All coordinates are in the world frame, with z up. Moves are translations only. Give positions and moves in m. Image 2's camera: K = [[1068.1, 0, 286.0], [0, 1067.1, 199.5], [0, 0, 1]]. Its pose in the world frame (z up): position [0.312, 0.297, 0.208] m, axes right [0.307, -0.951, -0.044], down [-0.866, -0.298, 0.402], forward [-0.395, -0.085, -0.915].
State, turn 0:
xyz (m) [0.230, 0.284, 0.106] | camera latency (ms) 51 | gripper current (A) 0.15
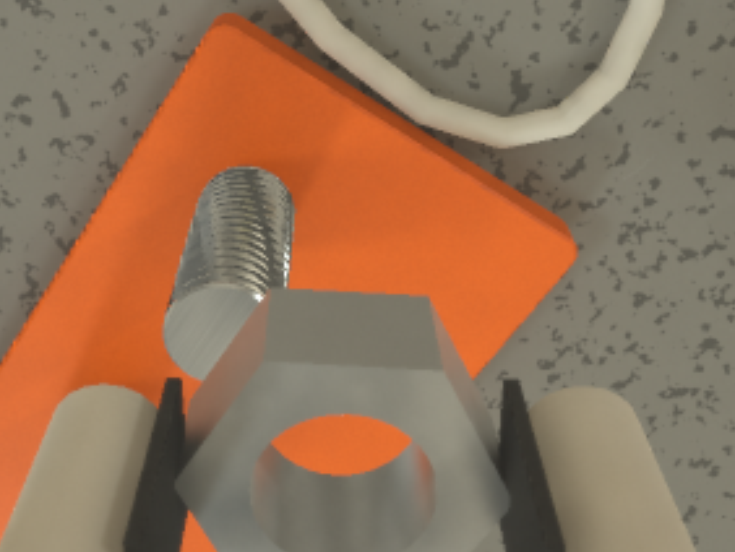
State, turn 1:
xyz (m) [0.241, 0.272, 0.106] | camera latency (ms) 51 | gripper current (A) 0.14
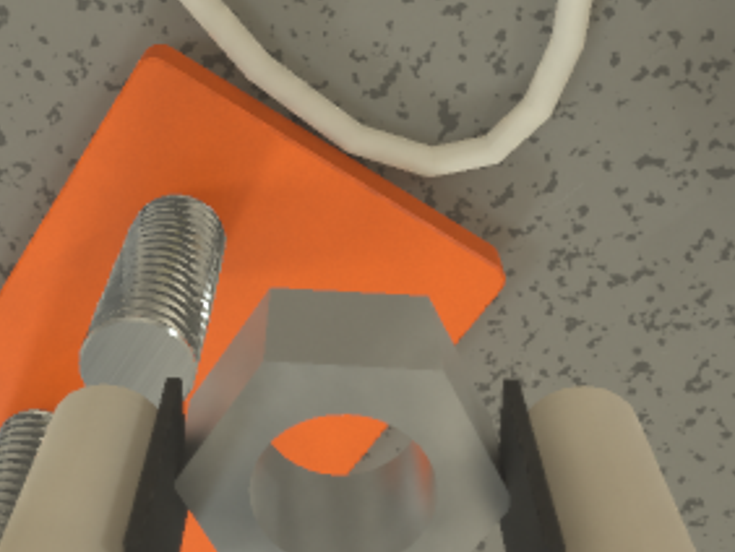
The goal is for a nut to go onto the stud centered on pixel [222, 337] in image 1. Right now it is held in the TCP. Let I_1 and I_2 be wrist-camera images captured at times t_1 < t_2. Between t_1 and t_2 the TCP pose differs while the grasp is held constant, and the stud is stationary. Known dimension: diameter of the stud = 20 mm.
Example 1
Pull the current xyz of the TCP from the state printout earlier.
[0.241, 0.272, 0.106]

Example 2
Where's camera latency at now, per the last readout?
51 ms

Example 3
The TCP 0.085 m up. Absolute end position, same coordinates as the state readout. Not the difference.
[0.241, 0.272, 0.191]

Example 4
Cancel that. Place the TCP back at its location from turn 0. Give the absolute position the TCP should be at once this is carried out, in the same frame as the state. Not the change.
[0.230, 0.284, 0.106]
